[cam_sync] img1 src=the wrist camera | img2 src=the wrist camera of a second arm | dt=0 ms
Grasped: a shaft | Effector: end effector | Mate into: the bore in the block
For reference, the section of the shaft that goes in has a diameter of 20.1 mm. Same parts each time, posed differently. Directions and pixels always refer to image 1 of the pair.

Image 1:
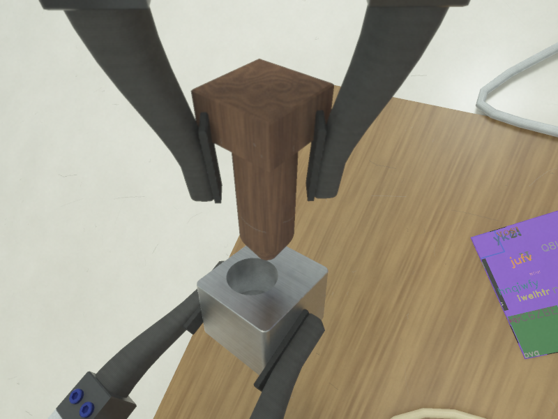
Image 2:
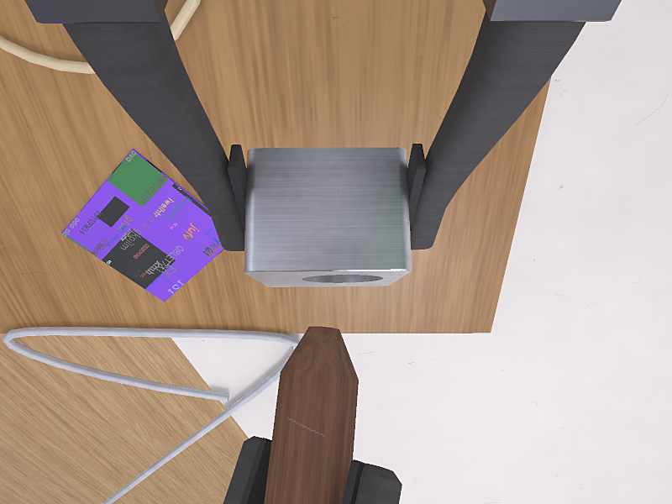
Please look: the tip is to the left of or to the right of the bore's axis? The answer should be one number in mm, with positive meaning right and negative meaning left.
6

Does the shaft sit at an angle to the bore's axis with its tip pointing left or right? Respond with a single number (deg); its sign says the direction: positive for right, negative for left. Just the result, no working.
0

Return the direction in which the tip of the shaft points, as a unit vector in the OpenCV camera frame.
[0.00, 0.73, 0.68]

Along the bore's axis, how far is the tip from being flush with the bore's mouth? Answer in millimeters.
13 mm

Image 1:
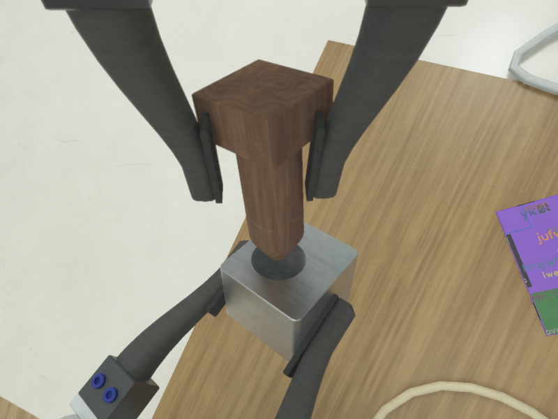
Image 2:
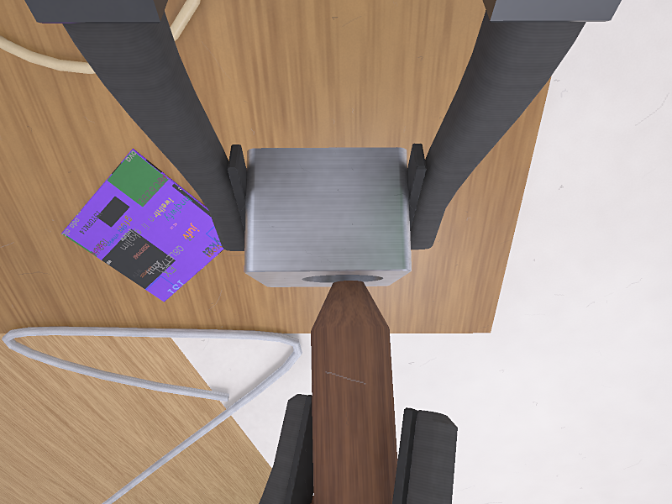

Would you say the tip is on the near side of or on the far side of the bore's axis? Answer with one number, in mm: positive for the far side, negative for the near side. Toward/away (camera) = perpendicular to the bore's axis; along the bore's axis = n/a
2

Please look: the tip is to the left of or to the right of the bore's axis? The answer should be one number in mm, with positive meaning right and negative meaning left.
0

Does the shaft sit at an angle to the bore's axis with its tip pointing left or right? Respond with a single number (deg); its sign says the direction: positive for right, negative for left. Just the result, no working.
4

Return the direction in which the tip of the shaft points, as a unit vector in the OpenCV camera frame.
[0.07, 0.74, 0.67]

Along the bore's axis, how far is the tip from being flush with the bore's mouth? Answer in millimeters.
1 mm

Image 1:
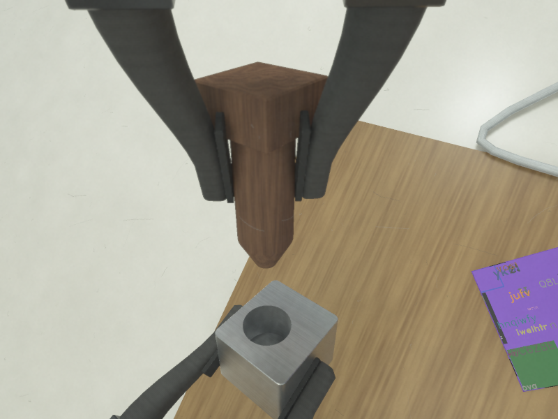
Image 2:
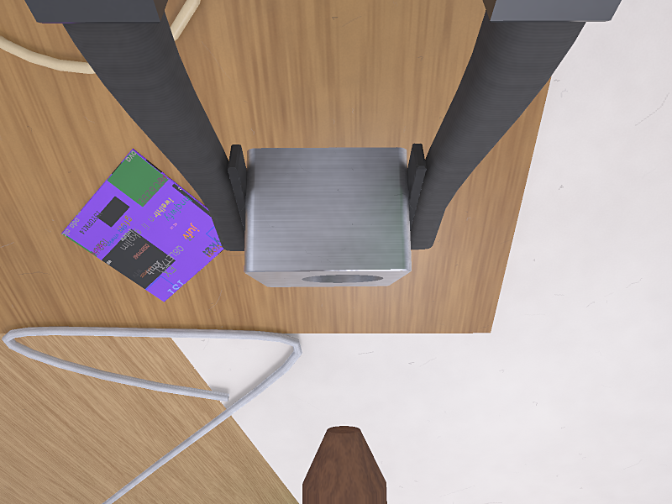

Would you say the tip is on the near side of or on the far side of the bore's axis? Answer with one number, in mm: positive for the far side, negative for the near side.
0

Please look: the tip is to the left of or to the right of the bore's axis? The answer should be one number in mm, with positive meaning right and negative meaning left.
0

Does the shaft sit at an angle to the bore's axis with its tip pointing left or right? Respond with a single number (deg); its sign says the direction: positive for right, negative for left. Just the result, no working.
0

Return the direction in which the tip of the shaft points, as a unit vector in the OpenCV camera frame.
[0.00, 0.83, 0.56]

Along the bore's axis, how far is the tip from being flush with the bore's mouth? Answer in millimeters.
37 mm

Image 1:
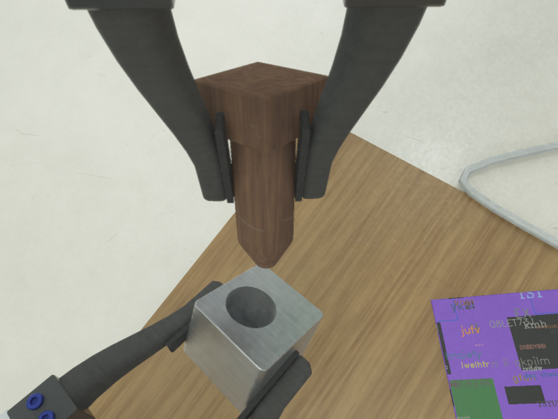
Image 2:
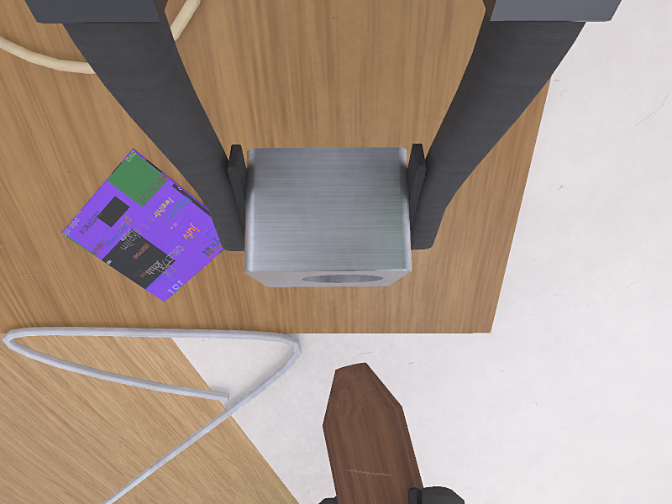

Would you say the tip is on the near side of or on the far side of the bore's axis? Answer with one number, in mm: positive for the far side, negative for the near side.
3

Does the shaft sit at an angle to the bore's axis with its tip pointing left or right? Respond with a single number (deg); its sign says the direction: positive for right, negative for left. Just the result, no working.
16

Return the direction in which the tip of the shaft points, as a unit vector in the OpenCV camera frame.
[0.00, 0.83, 0.56]

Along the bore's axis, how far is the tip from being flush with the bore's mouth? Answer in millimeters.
22 mm
